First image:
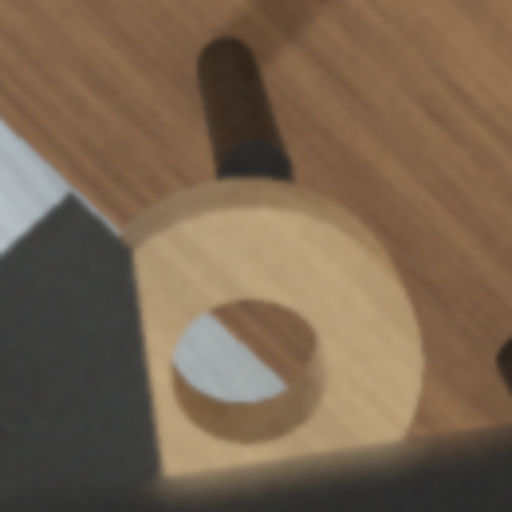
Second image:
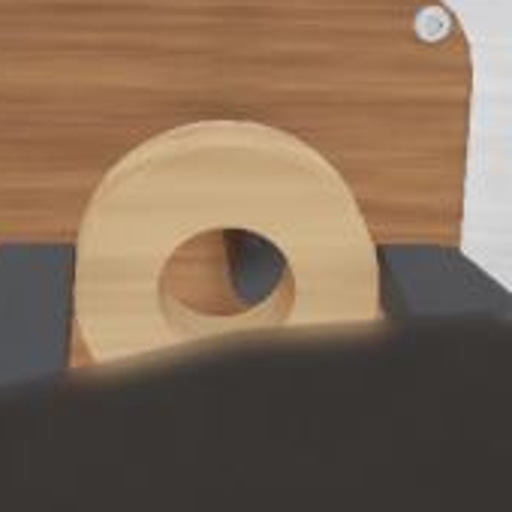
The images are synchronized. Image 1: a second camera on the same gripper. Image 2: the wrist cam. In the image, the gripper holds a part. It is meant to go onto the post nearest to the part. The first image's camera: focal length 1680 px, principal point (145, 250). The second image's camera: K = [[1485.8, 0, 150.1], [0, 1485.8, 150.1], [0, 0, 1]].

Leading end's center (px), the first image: (242, 334)
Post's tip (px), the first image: (255, 177)
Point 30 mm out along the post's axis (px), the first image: (293, 320)
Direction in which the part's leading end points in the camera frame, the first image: [-0.01, -0.33, 0.94]
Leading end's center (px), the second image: (221, 256)
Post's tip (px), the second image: (263, 277)
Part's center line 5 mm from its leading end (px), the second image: (225, 281)
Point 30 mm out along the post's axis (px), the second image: (299, 444)
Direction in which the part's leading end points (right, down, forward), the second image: [-0.02, -0.32, 0.95]
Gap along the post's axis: 11.7 mm
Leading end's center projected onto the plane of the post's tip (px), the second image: (213, 205)
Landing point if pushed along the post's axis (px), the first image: (232, 278)
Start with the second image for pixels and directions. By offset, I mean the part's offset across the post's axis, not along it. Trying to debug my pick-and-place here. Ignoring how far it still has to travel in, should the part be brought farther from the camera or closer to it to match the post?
Farther
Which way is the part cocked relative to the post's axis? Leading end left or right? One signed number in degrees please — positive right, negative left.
0
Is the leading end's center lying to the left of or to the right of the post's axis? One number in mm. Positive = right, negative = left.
-3.3
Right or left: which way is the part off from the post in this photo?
It's off to the left.
